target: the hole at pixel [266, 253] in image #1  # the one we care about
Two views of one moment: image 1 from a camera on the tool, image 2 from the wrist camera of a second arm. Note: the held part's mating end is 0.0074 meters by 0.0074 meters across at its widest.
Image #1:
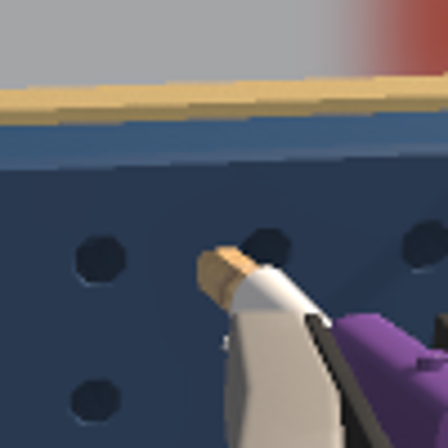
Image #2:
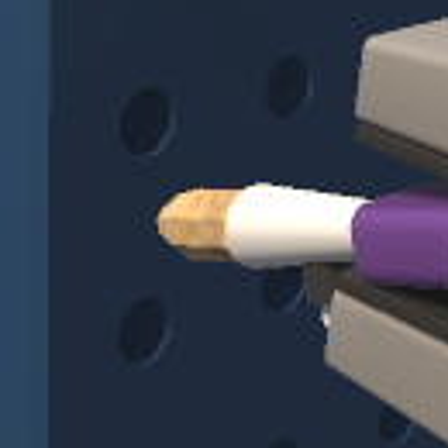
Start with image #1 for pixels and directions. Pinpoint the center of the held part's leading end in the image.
[208, 262]
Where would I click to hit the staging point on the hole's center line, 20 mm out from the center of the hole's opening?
[312, 311]
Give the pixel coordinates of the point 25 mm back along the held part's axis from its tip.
[303, 337]
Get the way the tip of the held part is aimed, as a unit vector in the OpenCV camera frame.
[-0.33, -0.34, 0.88]
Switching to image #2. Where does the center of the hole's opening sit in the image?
[147, 122]
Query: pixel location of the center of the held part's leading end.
[170, 223]
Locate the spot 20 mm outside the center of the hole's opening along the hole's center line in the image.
[273, 159]
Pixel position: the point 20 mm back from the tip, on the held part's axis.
[296, 227]
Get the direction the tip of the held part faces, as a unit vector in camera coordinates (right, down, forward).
[-0.71, 0.08, 0.70]
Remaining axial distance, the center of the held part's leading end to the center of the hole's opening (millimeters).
5.5 mm
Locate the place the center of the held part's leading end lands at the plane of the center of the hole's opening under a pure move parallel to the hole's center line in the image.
[137, 211]
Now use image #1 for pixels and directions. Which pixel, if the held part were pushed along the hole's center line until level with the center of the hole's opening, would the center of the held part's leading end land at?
[198, 247]
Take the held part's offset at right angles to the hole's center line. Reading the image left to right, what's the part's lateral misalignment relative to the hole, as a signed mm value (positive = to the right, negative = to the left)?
-10.5 mm
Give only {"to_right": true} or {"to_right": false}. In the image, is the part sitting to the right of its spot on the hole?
{"to_right": false}
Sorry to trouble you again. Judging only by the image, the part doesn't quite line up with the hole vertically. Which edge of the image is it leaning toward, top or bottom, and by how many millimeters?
Top, 1.4 mm
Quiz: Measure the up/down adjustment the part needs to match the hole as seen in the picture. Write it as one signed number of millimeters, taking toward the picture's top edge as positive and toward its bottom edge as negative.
-1.4 mm
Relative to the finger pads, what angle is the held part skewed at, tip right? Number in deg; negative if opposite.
-19
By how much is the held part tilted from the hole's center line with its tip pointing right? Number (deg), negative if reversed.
-13
